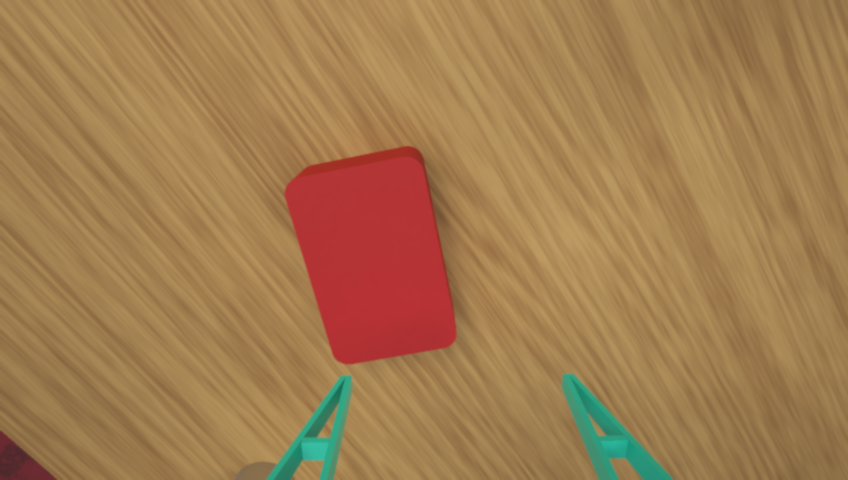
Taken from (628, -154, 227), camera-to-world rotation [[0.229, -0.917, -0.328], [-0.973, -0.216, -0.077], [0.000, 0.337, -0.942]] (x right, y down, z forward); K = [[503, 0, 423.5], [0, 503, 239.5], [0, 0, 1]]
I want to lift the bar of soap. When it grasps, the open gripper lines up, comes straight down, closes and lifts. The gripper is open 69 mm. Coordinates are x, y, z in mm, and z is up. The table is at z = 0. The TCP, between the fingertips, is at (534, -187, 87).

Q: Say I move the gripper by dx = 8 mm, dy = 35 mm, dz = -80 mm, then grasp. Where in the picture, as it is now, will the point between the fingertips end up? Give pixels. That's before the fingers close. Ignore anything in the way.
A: (377, 250)

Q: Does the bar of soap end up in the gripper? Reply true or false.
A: true

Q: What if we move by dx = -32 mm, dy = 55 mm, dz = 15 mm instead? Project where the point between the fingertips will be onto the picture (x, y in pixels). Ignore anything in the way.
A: (265, 462)

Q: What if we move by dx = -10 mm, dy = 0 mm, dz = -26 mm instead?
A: (446, 362)

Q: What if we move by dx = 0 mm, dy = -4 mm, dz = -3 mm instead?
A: (467, 378)

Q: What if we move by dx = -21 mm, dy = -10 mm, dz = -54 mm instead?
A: (459, 351)

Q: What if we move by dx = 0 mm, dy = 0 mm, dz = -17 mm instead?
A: (454, 353)

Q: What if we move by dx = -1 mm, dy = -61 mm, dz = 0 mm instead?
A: (631, 419)

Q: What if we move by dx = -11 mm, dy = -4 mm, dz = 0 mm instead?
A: (461, 411)

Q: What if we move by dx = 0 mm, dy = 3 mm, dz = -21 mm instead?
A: (445, 345)
